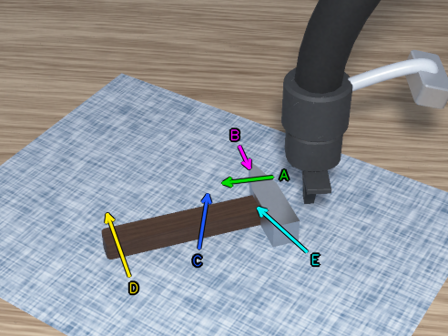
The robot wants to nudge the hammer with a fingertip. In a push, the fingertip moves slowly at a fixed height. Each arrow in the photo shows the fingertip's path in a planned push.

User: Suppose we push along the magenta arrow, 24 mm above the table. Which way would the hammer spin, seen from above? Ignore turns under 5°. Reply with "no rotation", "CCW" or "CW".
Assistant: no rotation
